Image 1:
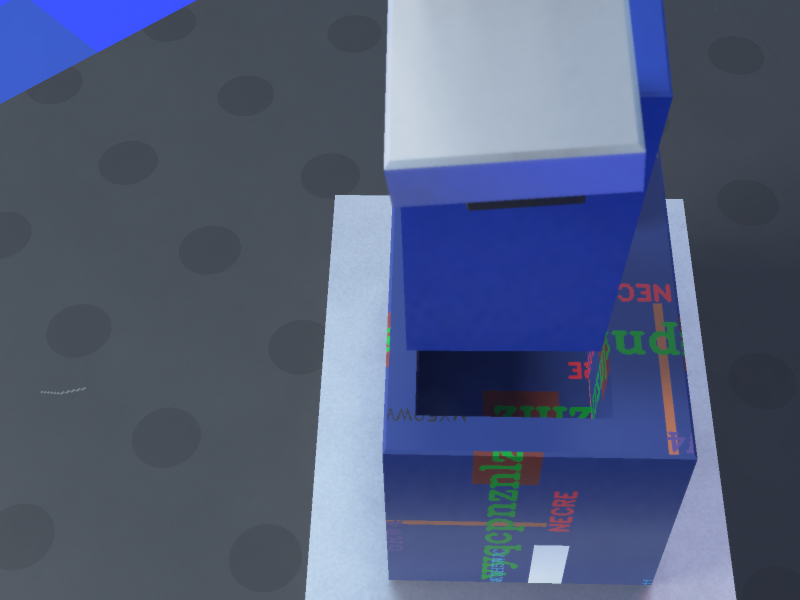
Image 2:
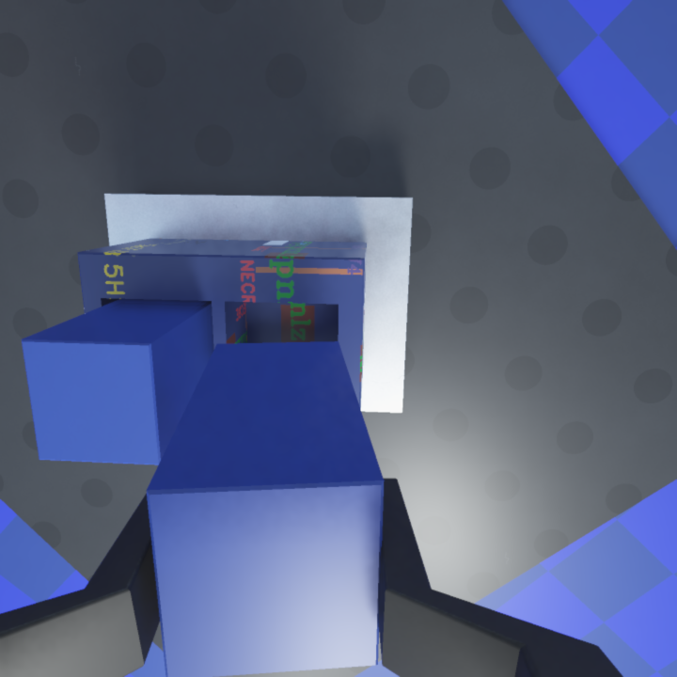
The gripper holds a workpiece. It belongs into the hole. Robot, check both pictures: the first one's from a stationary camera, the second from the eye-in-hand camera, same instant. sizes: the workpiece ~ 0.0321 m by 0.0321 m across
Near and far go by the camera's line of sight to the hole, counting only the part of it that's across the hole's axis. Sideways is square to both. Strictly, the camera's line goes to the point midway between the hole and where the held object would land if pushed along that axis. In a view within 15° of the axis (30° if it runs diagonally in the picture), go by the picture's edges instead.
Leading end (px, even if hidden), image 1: (501, 266)
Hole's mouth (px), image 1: (511, 334)
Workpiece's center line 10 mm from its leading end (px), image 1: (504, 238)
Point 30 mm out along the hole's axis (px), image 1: (522, 236)
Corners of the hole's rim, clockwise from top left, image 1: (418, 258), (600, 260), (613, 418), (415, 415)
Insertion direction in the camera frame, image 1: [0.01, 0.58, 0.81]
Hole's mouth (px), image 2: (282, 357)
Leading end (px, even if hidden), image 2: (279, 398)
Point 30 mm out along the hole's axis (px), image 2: (263, 391)
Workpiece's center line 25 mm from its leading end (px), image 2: (277, 439)
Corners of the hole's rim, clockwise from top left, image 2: (224, 301), (338, 304), (337, 411), (229, 407)
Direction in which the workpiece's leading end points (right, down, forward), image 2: [-0.08, -0.27, 0.96]
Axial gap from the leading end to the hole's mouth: 26 mm
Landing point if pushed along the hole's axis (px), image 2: (293, 368)
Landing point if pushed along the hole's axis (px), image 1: (494, 350)

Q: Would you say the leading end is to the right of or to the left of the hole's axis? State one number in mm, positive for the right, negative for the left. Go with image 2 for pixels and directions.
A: 5

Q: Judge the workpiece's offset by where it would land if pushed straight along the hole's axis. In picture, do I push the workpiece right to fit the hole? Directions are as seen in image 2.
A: No

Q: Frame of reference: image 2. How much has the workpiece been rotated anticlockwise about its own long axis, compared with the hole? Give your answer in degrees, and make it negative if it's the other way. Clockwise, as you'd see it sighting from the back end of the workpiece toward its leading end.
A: 1

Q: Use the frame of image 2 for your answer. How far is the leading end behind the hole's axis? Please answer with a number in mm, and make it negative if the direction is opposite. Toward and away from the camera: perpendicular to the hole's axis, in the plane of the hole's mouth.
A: 1

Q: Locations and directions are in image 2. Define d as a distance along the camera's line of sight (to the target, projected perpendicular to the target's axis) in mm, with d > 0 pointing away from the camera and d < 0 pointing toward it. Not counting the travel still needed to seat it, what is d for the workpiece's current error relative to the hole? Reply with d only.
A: 1

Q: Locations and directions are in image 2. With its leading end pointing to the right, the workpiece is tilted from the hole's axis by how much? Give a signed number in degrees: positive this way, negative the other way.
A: -8

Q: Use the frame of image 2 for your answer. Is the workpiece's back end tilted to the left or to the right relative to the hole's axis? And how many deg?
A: 8° right

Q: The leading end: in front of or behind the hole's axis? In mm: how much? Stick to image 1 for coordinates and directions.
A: 4 mm in front

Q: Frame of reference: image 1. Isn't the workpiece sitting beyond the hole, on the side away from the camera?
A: No
